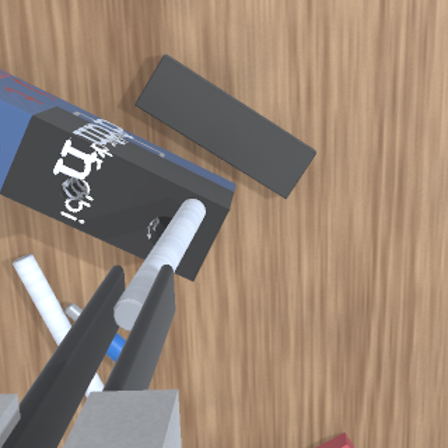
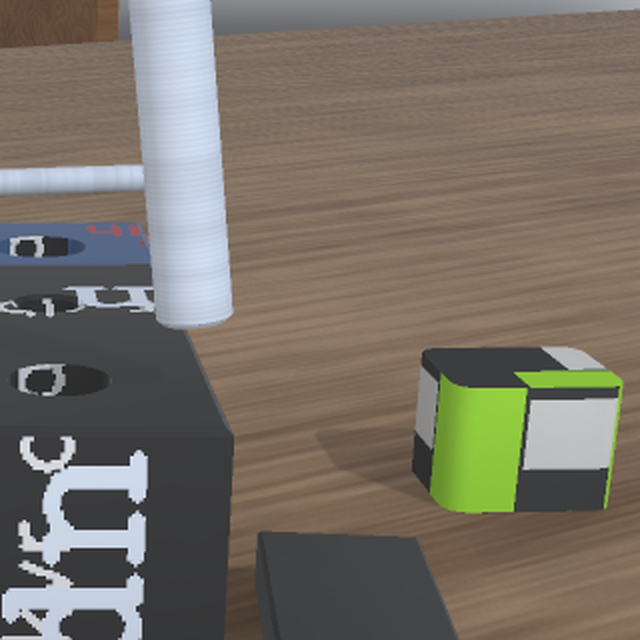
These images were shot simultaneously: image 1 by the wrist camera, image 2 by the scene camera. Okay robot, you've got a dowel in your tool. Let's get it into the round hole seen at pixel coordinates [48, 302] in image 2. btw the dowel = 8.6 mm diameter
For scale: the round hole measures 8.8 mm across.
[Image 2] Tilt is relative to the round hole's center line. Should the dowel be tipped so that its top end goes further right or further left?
right
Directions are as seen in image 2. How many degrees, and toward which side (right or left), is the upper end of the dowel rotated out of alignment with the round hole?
6° to the left
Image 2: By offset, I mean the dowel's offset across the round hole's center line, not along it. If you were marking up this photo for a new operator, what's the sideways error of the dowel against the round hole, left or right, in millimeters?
Right, 18.1 mm
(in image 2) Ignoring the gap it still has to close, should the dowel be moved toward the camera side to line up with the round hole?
No
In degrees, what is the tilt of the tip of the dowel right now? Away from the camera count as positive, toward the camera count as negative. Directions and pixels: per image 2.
-2°
